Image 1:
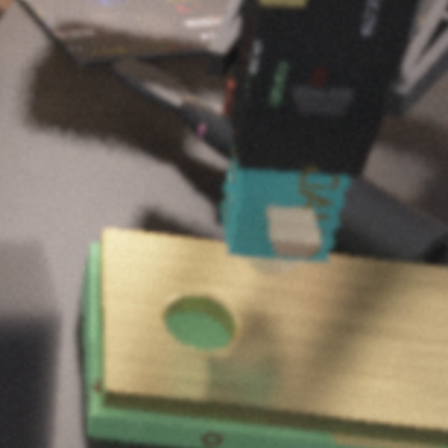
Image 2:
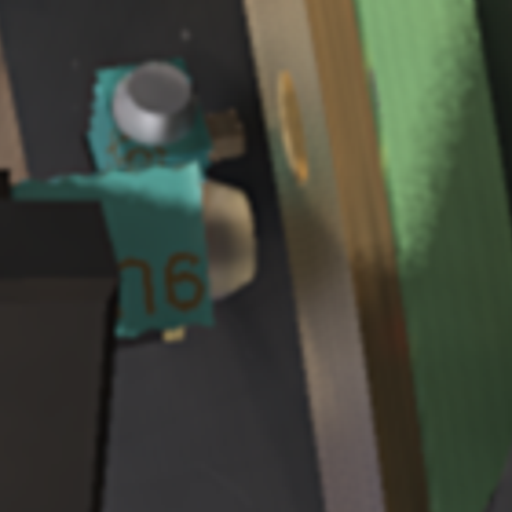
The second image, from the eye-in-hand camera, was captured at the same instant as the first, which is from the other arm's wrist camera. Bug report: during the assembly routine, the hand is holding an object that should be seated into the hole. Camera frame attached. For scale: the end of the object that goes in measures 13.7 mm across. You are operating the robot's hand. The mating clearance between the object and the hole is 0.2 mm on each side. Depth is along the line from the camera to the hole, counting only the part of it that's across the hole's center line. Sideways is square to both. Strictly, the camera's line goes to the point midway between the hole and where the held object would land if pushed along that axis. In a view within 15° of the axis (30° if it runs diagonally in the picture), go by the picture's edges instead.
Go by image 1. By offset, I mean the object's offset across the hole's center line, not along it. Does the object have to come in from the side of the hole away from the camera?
Yes
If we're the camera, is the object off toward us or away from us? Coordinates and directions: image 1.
away from us
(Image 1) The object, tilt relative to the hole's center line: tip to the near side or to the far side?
Near side
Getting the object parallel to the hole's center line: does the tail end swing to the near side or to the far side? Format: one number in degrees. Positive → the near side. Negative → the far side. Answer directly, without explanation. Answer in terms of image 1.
3
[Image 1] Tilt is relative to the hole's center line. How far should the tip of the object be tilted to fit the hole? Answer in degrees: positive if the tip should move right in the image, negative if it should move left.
-5°
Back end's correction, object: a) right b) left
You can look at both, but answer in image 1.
a
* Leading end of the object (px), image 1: (268, 256)
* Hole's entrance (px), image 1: (200, 320)
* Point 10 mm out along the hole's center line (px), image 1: (212, 284)
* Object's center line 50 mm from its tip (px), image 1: (319, 34)
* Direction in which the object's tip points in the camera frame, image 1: [-0.01, 0.79, 0.61]
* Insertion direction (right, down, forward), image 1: [-0.07, 0.74, 0.67]
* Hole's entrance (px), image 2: (291, 126)
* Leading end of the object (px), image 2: (244, 236)
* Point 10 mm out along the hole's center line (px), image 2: (212, 140)
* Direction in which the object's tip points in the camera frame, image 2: [0.99, -0.10, 0.02]
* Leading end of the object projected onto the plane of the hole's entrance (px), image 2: (322, 222)
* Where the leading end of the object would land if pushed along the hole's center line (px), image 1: (256, 289)
